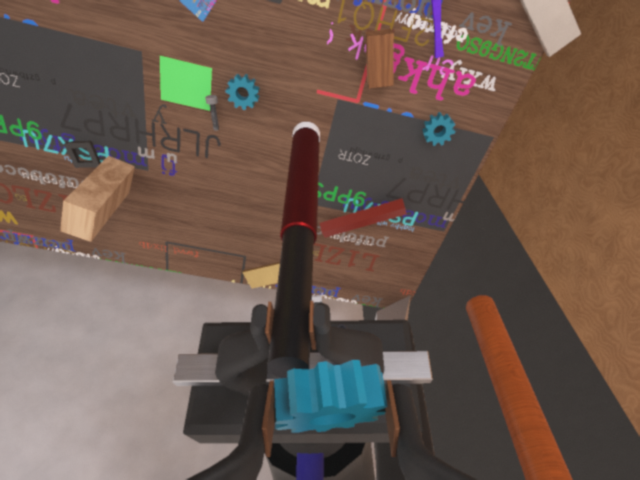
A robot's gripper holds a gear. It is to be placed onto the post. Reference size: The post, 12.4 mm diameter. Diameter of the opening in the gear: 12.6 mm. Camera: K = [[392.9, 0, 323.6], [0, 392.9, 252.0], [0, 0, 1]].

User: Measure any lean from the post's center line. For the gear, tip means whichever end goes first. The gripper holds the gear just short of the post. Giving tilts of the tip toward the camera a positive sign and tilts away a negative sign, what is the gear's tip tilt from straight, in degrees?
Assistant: +11.5°
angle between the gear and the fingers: 27.7°
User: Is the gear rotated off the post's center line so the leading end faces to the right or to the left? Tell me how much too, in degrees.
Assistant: 7.7° left
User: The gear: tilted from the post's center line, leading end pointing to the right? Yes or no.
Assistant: no
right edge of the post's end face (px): (309, 368)
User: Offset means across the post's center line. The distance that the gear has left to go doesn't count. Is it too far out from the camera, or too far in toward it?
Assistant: Too far in toward the camera, 2.4 mm.
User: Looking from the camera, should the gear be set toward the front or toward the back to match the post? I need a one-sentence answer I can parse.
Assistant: It should be set toward the back.
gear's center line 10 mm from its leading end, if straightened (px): (327, 414)
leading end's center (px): (327, 379)
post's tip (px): (288, 368)
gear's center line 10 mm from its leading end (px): (332, 416)
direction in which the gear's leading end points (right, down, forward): [-0.12, -0.82, 0.56]
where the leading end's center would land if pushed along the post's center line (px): (327, 365)
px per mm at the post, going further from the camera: 1.8
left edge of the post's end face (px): (267, 367)
